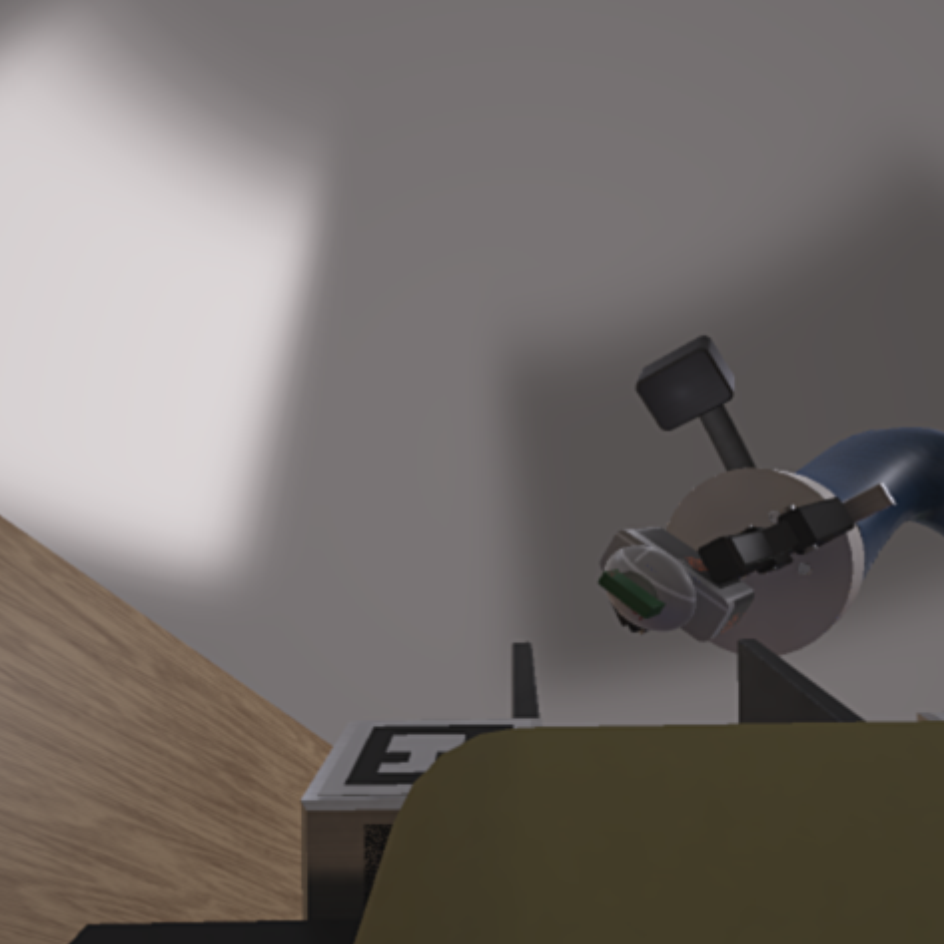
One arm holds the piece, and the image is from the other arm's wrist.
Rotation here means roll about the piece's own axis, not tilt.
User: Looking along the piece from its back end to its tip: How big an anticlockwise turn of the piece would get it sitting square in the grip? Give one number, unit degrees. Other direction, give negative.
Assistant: 29.3
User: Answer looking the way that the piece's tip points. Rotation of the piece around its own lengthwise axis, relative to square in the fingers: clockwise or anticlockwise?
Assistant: clockwise
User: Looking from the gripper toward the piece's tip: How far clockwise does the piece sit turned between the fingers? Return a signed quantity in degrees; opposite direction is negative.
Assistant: 29.3
